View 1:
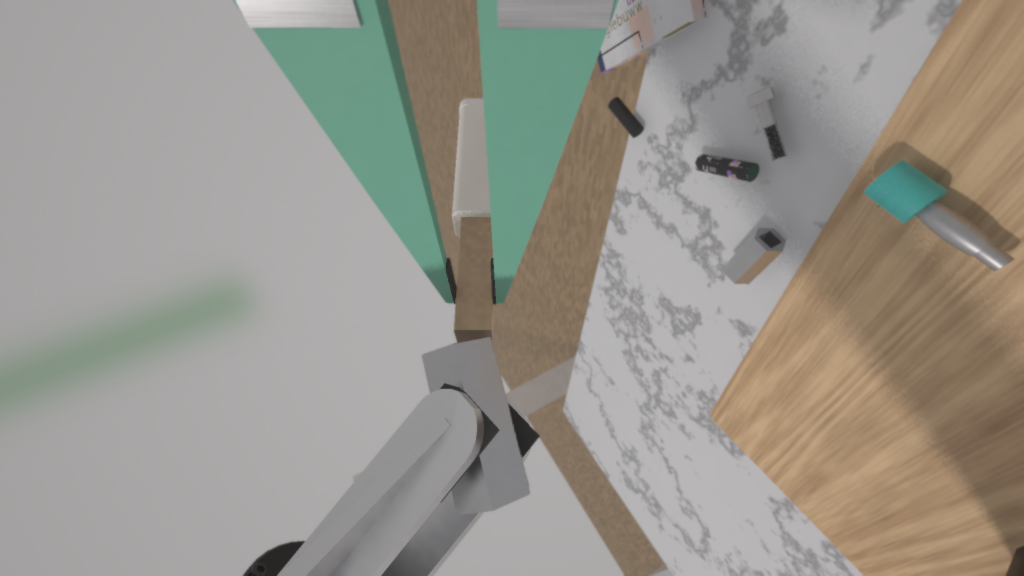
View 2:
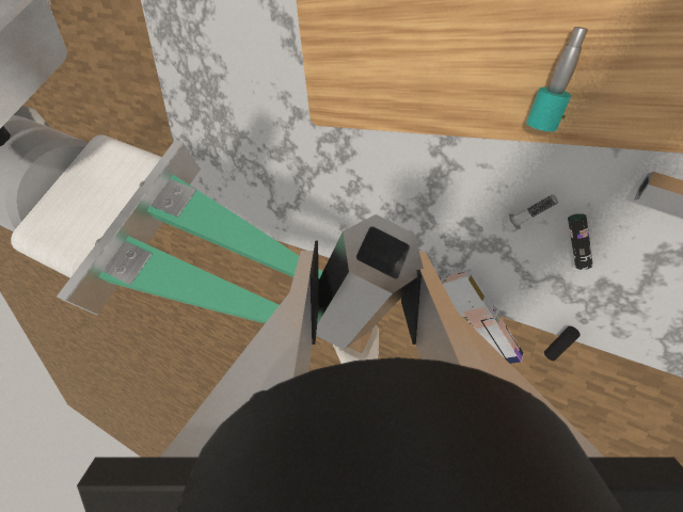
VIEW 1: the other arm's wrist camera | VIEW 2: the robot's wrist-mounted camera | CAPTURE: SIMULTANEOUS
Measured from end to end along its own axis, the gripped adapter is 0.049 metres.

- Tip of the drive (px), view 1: (473, 336)
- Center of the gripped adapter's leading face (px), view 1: (458, 346)
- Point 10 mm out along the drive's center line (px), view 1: (472, 365)
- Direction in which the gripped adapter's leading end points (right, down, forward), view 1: [-0.26, -0.94, 0.21]
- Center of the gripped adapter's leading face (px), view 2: (339, 316)
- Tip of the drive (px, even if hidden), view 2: (350, 310)
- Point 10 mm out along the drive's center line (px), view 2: (349, 303)
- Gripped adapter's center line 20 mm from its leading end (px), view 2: (354, 294)
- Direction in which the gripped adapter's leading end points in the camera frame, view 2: [-0.26, 0.51, 0.82]
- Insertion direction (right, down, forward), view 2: [0.08, 0.41, 0.91]
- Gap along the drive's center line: 4.4 mm
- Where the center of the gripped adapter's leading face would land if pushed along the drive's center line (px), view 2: (339, 319)
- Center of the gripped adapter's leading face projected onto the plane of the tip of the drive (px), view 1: (458, 334)
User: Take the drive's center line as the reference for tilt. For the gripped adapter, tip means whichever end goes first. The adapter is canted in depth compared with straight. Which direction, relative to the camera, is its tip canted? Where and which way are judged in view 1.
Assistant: Toward the camera
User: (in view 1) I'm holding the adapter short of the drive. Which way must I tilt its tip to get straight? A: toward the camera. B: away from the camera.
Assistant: B
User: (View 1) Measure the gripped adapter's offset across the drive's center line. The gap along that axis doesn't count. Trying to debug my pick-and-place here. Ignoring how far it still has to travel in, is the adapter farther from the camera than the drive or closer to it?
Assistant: Closer
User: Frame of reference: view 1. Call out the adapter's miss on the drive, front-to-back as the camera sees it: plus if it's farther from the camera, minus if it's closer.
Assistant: -1.8 mm
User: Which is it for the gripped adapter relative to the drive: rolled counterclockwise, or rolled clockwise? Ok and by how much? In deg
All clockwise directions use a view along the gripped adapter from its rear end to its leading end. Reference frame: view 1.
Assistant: 3 degrees counterclockwise
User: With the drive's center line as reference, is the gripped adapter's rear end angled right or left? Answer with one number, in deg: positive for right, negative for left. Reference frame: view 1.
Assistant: 16
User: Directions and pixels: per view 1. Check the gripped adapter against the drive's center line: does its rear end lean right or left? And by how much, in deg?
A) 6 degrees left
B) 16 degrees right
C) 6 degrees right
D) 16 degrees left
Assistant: B
